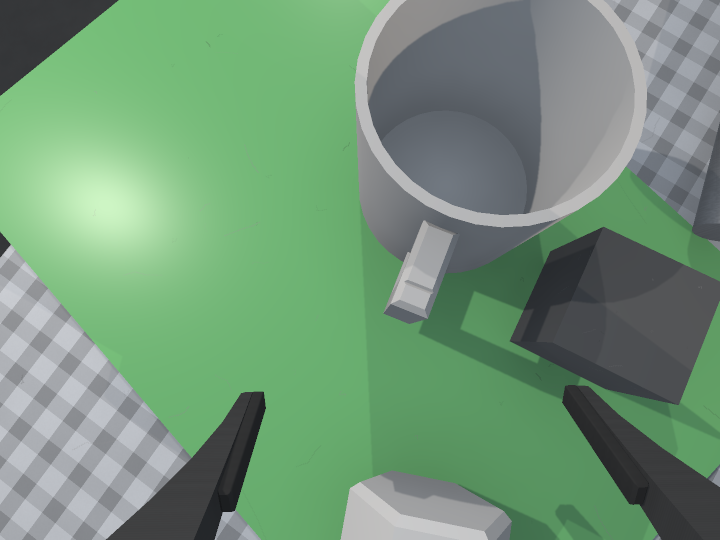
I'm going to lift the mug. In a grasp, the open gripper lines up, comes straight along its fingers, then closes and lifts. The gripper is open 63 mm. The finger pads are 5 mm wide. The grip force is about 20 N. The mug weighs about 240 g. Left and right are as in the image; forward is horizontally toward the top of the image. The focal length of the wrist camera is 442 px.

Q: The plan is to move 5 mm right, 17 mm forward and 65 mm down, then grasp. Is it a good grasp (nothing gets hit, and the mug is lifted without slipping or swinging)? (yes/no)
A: no
